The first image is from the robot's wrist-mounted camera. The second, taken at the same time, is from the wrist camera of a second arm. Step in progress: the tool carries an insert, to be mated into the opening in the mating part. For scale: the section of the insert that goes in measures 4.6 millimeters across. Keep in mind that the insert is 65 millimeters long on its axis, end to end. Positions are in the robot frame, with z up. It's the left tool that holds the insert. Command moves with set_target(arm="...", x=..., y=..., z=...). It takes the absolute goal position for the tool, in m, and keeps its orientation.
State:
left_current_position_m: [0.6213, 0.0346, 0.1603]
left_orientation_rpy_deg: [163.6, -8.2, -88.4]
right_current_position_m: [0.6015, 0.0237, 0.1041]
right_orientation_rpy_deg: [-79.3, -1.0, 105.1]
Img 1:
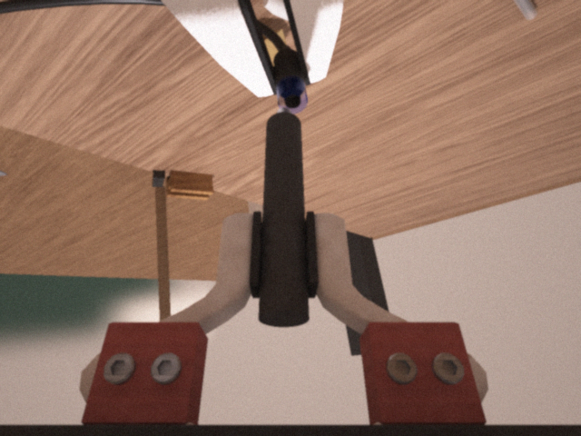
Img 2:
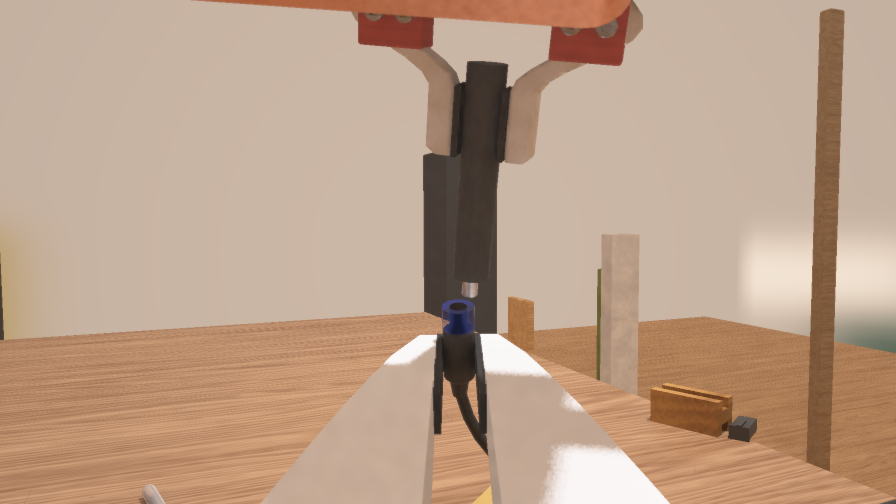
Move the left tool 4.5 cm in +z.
set_target(arm="left", x=0.6213, y=0.0346, z=0.2053)
